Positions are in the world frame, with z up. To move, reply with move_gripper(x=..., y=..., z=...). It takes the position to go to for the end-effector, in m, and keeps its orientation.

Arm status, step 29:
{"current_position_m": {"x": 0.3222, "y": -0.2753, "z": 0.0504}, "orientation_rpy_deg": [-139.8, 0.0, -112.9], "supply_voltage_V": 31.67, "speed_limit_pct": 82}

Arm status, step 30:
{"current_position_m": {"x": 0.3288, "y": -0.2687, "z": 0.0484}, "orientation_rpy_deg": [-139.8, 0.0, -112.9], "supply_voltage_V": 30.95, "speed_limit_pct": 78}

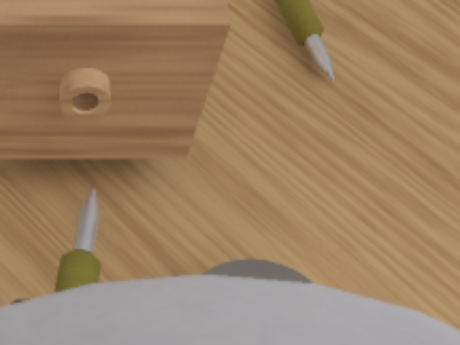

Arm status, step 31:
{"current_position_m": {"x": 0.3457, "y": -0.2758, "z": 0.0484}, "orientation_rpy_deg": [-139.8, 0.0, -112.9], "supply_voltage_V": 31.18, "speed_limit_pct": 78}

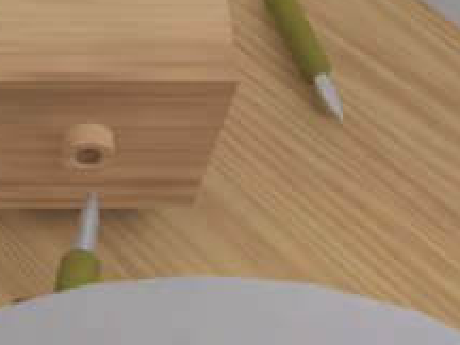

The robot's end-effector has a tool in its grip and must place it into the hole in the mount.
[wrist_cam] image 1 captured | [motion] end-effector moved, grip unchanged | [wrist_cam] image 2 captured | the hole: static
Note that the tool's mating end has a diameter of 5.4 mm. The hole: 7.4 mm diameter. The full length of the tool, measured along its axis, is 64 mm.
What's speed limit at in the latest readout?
78%
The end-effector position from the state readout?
{"x": 0.3457, "y": -0.2758, "z": 0.0484}
